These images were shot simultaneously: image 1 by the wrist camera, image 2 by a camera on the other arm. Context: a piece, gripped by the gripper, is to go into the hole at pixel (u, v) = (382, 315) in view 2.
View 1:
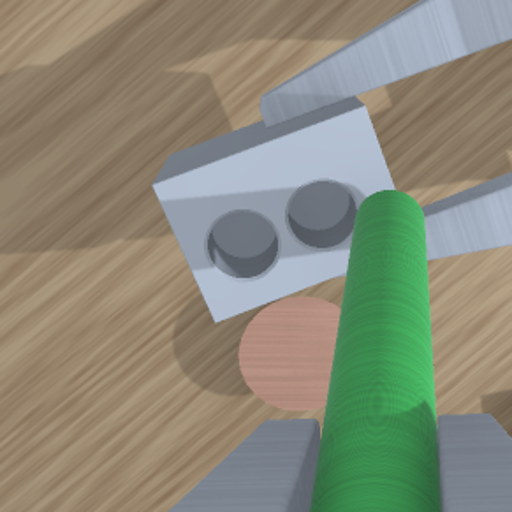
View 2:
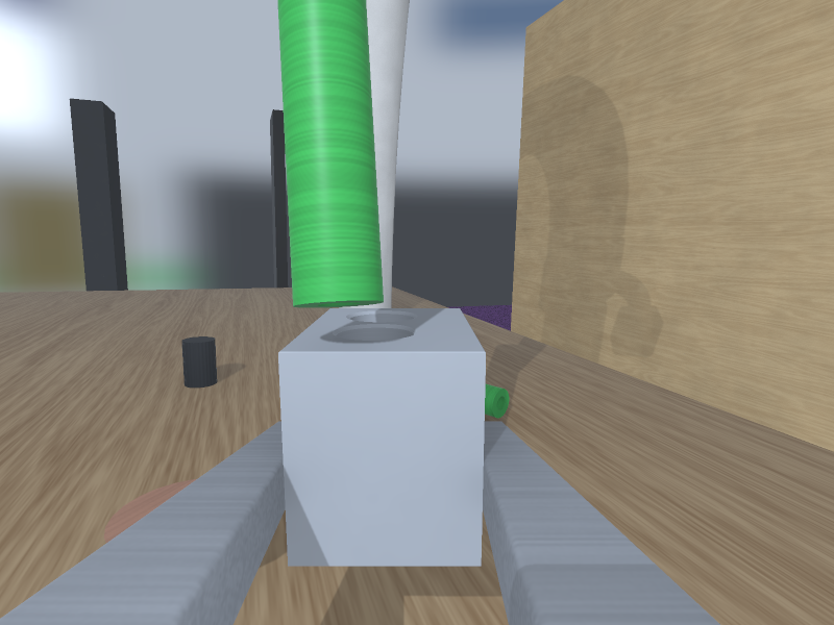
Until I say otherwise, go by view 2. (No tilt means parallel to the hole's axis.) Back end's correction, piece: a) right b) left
a

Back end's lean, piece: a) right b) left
b

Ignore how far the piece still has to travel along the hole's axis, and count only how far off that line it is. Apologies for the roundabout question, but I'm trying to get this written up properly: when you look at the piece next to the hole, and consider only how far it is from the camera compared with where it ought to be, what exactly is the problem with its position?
It's too close to the camera

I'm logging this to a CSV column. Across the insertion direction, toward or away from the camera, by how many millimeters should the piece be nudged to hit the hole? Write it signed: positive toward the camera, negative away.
-33.8

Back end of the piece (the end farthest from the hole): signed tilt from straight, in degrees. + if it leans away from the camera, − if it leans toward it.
12°

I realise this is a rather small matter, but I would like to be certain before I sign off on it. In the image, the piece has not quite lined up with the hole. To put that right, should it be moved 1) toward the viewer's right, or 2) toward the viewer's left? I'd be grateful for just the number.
1
